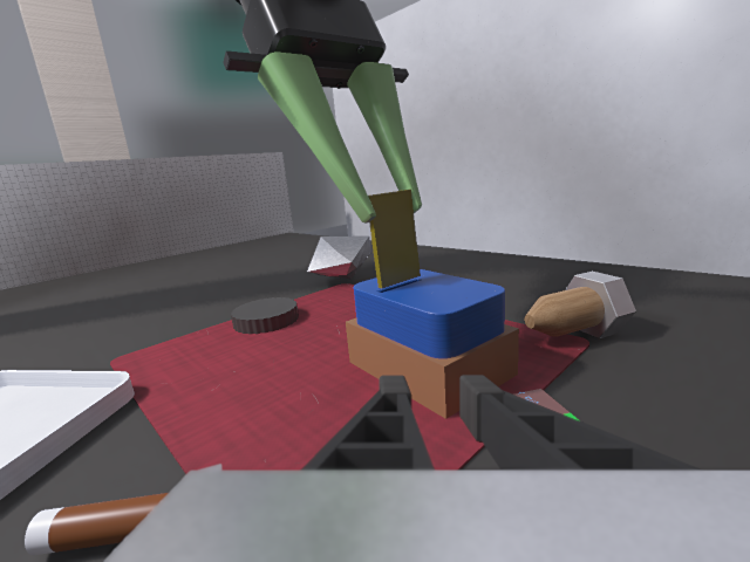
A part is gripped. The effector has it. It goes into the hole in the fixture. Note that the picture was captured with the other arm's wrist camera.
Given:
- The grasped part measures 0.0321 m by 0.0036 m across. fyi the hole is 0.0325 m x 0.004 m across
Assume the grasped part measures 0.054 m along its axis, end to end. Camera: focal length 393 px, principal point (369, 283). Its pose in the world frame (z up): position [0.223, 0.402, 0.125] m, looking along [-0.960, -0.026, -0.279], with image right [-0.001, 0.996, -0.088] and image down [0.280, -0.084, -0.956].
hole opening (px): (400, 285)
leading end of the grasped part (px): (400, 282)
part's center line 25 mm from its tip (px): (395, 241)
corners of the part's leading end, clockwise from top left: (378, 288), (416, 275), (420, 276), (382, 288)
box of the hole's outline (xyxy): [377, 278, 421, 292]
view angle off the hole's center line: 73 degrees
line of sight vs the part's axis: 77 degrees
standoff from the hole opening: 2.2 mm
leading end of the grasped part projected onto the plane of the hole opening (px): (400, 285)
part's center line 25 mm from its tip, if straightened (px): (397, 242)
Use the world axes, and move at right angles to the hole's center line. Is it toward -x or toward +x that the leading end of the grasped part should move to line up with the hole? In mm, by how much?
Hard to tell from this view: probably between 6.0 mm -x and 5.0 mm +x. I'd look again from closer, or from another side.
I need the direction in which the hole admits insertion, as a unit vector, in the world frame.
[0.00, 0.00, -1.00]
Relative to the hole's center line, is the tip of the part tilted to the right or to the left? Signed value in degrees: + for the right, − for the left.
3
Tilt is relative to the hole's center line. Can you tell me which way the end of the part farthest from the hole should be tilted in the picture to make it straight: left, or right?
Right
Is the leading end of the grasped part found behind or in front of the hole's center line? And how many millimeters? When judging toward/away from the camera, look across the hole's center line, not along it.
Hard to tell from this view: probably between 6.0 mm in front and 5.0 mm behind. A closer look or another angle would help.
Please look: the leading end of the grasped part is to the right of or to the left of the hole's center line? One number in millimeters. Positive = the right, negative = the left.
0.1
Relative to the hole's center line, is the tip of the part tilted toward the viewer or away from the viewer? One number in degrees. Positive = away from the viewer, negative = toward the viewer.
-3
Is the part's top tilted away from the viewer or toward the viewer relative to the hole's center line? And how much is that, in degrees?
3 degrees away
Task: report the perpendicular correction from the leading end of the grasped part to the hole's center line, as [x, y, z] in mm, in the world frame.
[-0.1, -0.1, 0.0]
